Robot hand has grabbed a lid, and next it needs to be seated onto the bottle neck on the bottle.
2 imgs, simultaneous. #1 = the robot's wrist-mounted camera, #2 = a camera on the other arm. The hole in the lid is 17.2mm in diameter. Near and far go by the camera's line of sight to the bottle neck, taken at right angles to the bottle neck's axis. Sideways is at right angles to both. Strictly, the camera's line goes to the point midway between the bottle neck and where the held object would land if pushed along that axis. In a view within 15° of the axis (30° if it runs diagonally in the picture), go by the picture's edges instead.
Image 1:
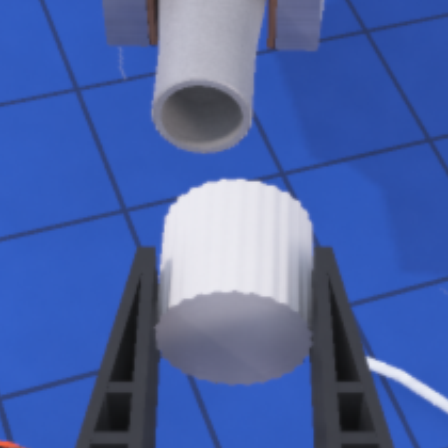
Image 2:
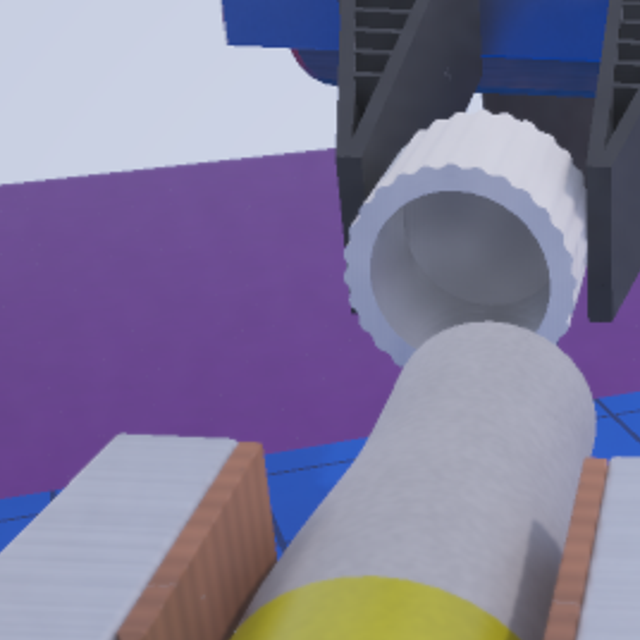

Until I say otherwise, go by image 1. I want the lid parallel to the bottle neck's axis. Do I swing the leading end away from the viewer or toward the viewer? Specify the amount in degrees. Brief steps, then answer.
If it were straight, the lid would be seen about 48° from end-on
It's seen about 48° from end-on
Its back end leans 48 - 48 = 0°
So: 0°
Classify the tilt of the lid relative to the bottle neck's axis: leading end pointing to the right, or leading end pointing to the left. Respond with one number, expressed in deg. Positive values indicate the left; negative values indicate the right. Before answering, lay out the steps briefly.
Leading end at [238, 231]
20 mm back along its center line: [233, 339]
If it were straight, that would be at [232, 338]
The difference has a component of 0.7 px to the right
At about 7.22 px/mm, that's 0.7 / 7.22 = 0.1 mm
Its back end leans asin(0.1 / 20) = 0° that way
So: 0
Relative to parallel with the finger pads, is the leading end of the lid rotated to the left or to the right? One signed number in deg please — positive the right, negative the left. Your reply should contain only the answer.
2
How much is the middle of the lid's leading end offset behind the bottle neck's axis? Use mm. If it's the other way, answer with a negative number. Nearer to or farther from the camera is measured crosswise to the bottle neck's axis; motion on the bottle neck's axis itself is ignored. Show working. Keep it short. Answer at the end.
Image 1: leading end at [238, 231], bottle neck at [201, 117]
Image 2: leading end at [460, 280], bottle neck at [496, 415]
Let g be the gap along the axis, d the offset away from image 1's camera, and s the offset to the right in image 1
s ≈ 6.9 mm
In image 1 it looks 16.0 mm out along the axis: 0.67 g + 0.74 d - 0.02 s = 16.0
In image 2 it looks 10.9 mm out along the axis: 0.43 g - 0.83 d - 0.35 s = 10.9
Solving: g = 26.6 mm, d = -2.3 mm
So: -2.3
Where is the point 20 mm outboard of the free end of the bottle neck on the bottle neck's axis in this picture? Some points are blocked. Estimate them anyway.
[194, 206]
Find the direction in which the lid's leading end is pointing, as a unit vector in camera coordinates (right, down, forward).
[0.04, -0.80, 0.59]
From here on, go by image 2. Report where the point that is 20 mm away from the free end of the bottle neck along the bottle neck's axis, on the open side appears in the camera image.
[526, 327]
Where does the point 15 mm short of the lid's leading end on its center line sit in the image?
[483, 232]
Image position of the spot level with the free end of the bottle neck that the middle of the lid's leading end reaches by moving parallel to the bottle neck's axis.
[408, 391]
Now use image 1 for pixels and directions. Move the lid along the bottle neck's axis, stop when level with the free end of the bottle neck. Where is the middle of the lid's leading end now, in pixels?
[244, 110]
